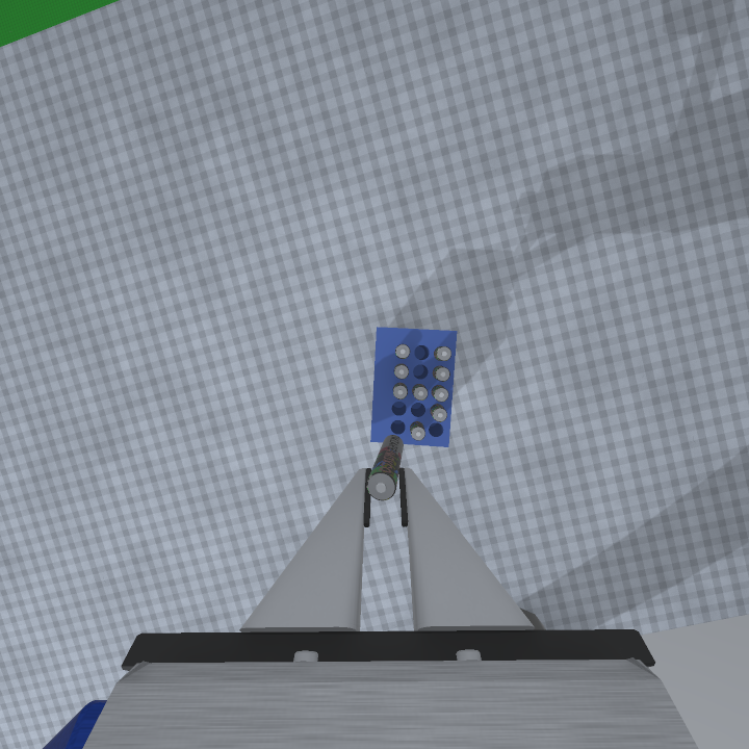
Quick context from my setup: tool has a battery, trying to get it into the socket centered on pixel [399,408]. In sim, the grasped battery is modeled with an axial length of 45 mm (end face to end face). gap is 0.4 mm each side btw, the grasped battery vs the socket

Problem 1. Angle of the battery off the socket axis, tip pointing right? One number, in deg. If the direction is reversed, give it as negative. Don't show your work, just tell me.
+5

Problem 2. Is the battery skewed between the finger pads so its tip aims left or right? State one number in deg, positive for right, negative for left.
+7

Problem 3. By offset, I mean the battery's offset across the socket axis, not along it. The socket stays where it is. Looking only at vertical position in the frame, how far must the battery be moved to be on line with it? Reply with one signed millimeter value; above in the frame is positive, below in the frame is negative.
+4.4 mm

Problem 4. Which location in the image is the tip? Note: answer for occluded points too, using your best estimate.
[393, 444]

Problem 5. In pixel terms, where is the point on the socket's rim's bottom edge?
[399, 415]

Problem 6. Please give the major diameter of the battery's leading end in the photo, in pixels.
20 px

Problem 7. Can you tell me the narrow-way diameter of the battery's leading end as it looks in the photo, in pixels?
19 px

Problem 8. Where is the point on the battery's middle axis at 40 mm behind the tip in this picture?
[382, 481]

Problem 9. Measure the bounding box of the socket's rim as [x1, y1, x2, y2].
[391, 401, 406, 415]

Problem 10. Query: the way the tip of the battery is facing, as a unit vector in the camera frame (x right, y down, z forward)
[0.13, -0.06, 0.99]

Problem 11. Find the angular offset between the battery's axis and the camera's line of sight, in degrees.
20°

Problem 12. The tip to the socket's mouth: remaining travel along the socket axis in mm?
Hard to tell from nearly end-on: probably 66 to 88 mm. A look from the side would help.

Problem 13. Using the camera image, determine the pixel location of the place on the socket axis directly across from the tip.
[400, 436]

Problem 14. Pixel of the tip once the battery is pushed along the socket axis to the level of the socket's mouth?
[394, 414]
